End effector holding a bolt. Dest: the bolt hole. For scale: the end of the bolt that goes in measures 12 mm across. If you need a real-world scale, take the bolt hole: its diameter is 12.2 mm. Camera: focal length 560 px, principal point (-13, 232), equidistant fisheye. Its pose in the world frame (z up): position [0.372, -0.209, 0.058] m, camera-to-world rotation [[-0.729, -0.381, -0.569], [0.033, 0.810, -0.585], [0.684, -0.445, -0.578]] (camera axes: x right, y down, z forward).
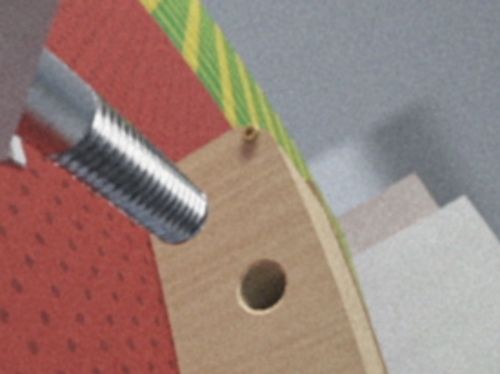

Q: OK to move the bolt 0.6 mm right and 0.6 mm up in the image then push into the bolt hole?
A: Not yet. That move goes the wrong way. Swing the bolt's tail end 2° left, pivoting on its tip. Shift the bolt 0.6 mm left and 0.6 mm up in the image. Then slide it straight in.
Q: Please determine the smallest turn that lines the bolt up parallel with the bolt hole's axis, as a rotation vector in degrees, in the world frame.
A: [0, 2, -2]
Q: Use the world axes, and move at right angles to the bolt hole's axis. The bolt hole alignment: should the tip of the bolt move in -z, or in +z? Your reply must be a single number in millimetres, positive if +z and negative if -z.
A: -0.6
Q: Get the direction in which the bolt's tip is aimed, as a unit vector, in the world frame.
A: [-1.00, -0.03, -0.03]
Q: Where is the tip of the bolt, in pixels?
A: (180, 215)
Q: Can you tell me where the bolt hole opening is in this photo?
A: (261, 286)
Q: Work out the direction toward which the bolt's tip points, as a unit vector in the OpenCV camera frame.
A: [0.70, 0.37, 0.61]
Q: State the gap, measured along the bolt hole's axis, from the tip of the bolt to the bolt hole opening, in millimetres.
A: 41.8 mm
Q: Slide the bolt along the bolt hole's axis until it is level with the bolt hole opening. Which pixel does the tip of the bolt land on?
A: (264, 287)
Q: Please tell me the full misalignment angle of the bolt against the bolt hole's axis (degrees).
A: 3°
